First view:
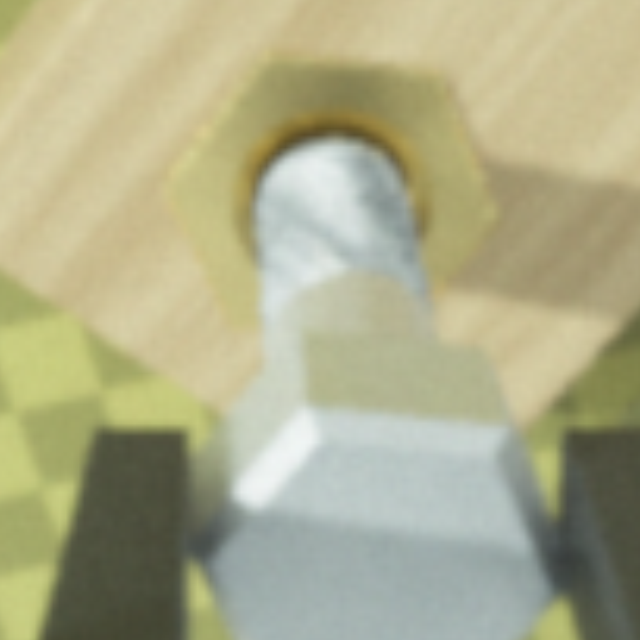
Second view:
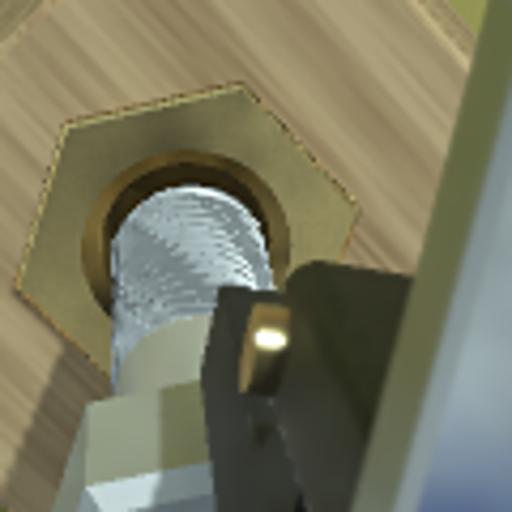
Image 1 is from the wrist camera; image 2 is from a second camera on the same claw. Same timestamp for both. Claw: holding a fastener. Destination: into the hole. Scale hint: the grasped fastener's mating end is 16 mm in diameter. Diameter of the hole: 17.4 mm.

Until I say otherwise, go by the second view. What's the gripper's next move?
It's lined up and straight, so guide it straight in.
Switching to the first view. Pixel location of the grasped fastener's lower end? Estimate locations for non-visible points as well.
[333, 209]
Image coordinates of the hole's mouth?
[332, 205]
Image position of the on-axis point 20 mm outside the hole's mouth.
[341, 281]
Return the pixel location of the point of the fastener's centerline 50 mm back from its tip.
[363, 434]
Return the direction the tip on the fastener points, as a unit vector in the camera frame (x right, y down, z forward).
[0.00, -0.46, 0.89]
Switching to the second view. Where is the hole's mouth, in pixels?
[186, 250]
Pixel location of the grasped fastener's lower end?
[188, 257]
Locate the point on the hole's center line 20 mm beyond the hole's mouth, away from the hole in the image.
[194, 327]
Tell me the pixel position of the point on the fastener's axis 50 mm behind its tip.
[212, 484]
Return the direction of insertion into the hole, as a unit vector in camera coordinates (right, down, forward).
[0.01, -0.45, 0.89]
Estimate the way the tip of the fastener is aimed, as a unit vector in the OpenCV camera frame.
[0.01, -0.45, 0.89]
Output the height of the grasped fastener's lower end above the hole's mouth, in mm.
1.7 mm
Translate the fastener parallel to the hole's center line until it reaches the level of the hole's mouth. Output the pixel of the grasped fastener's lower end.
[188, 251]
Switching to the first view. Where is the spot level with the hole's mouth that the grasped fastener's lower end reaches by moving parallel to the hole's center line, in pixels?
[332, 203]
